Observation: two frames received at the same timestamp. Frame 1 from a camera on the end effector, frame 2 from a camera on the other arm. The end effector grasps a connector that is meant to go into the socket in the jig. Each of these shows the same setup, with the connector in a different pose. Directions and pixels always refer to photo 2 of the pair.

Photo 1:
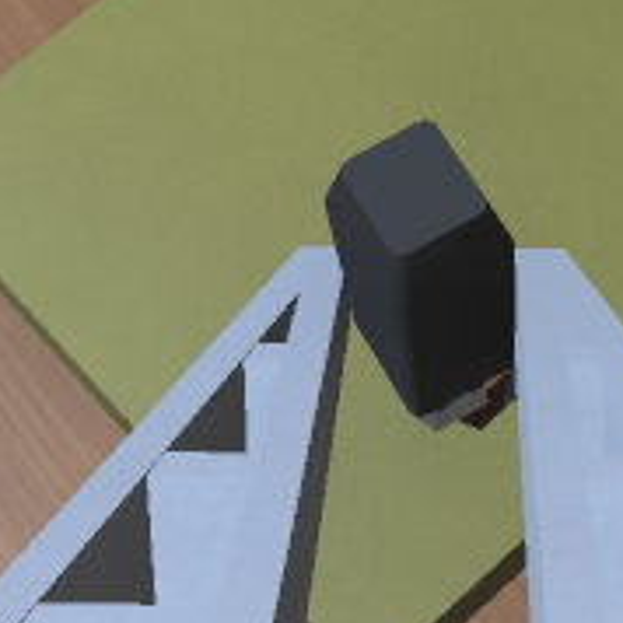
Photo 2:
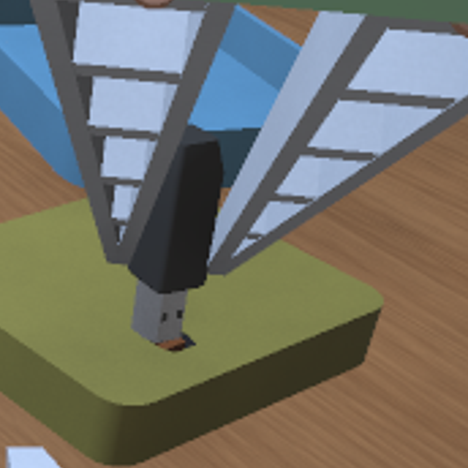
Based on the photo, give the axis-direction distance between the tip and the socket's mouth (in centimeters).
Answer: 0.2

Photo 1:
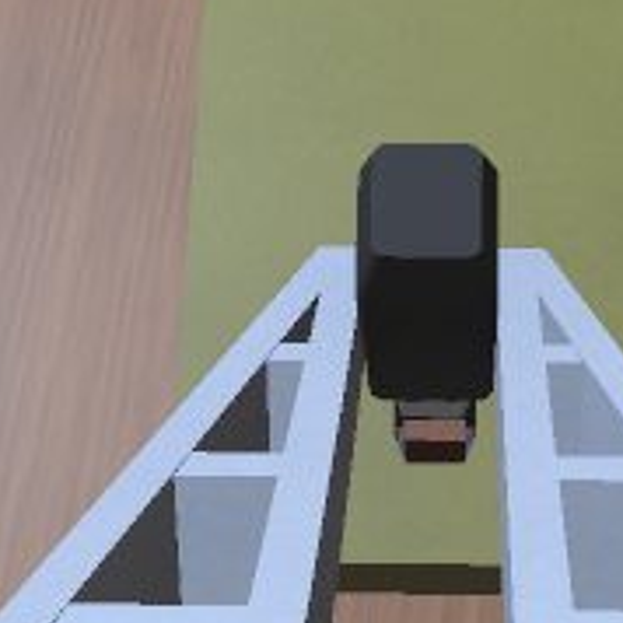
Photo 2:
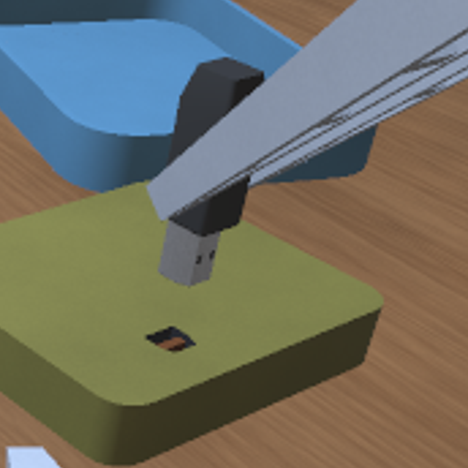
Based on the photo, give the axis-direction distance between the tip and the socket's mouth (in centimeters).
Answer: 1.4

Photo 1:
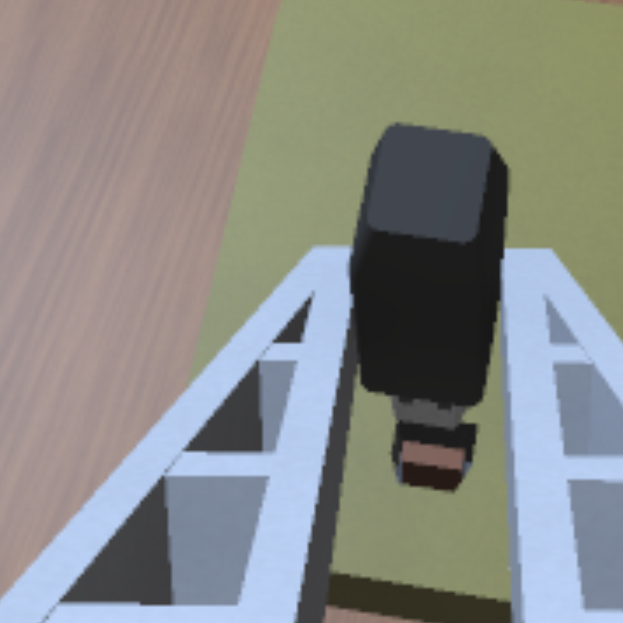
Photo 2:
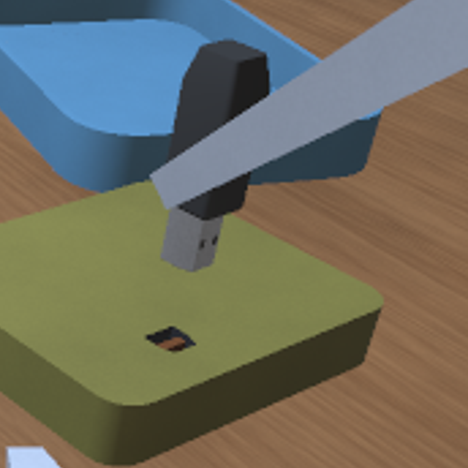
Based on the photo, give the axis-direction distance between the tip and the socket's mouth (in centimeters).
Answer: 1.8

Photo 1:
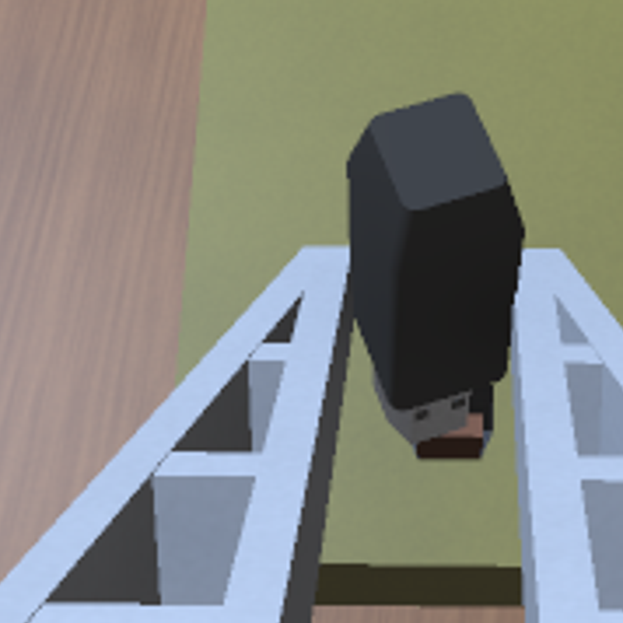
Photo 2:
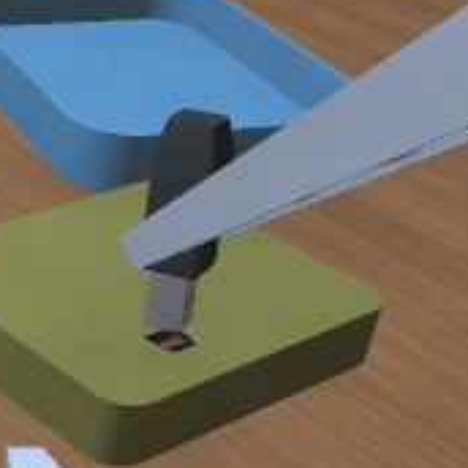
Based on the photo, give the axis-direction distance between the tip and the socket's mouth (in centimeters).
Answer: 0.5
